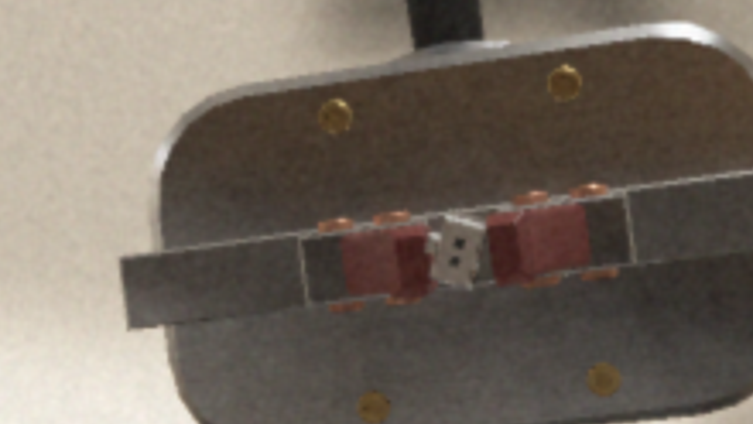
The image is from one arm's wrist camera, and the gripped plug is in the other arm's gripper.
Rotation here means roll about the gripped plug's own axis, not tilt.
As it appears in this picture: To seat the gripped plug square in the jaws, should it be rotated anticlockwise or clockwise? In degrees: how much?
22° anticlockwise

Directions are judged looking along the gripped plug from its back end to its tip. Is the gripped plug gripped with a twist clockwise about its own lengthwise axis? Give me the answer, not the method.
No

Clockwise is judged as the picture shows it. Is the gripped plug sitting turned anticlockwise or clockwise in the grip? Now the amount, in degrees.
22° clockwise

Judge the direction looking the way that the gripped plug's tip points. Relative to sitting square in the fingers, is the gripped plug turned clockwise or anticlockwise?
Anticlockwise
